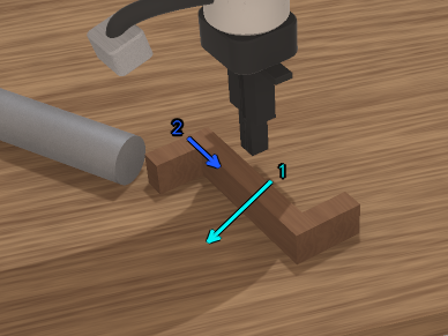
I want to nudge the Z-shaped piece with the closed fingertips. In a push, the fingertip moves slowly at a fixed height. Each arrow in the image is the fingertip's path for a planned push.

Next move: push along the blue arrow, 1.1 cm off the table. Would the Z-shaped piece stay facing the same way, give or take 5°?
Yes
